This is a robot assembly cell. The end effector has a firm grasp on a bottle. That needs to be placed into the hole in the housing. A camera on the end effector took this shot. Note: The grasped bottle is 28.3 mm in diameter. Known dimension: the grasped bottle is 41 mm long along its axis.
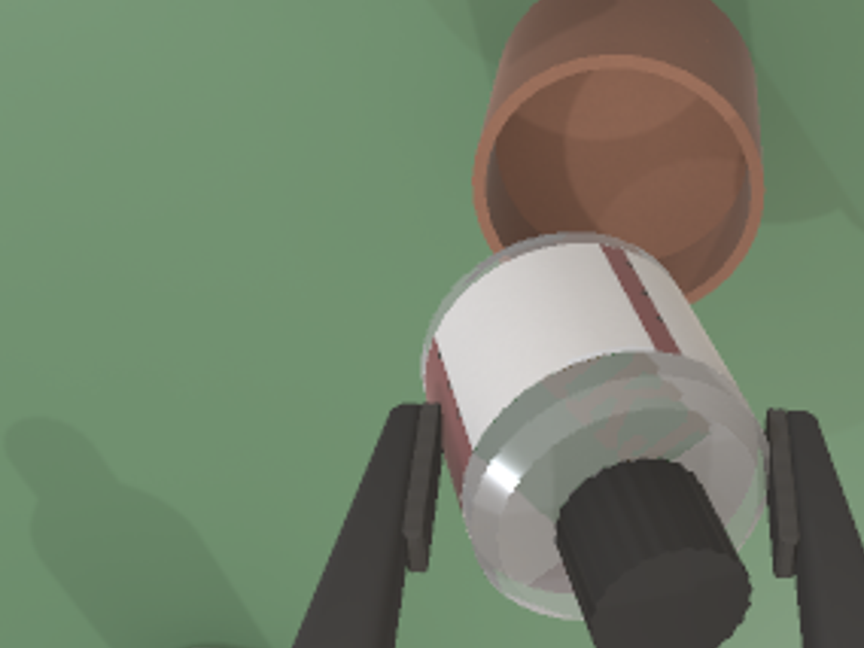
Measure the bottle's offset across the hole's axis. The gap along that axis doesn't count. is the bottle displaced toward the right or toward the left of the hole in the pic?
toward the left
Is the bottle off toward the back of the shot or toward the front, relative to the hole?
Toward the back
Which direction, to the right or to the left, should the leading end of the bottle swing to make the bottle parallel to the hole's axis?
Right
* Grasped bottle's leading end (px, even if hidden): (553, 344)
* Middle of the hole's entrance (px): (617, 196)
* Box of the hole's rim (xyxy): [485, 68, 750, 309]
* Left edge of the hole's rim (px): (485, 179)
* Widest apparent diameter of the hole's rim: 266 px
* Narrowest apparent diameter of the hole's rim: 239 px
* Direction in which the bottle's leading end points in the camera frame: [-0.29, -0.64, 0.71]
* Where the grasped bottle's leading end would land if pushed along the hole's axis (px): (569, 227)
